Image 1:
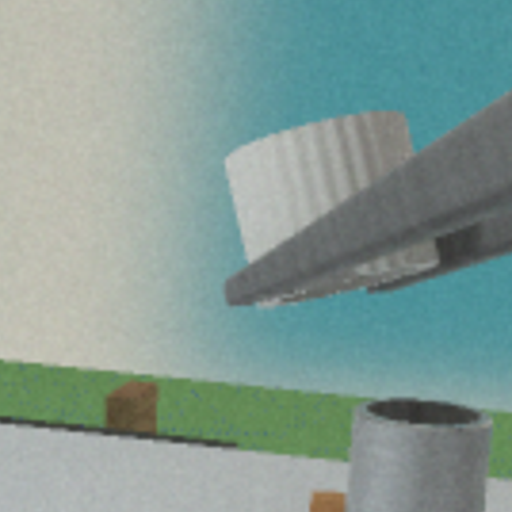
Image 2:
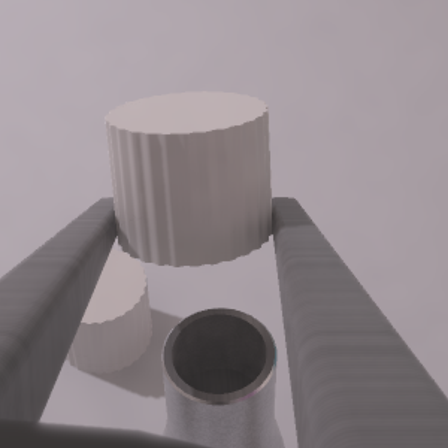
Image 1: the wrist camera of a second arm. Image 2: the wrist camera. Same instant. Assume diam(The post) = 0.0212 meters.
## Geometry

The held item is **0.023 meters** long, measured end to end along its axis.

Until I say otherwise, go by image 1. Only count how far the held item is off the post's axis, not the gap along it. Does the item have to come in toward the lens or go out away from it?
in
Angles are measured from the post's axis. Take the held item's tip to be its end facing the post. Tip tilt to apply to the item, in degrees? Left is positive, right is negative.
+18°
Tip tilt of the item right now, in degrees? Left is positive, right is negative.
-18°
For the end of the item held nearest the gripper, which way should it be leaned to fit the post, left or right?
right
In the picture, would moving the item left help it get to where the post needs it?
No
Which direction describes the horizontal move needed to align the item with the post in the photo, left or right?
Right
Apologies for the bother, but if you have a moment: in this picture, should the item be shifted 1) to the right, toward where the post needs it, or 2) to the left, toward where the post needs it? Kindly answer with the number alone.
1
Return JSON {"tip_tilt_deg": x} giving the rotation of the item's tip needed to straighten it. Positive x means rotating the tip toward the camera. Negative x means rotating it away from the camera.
{"tip_tilt_deg": -12}
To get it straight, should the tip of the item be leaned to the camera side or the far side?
Lean it 12° to the far side.
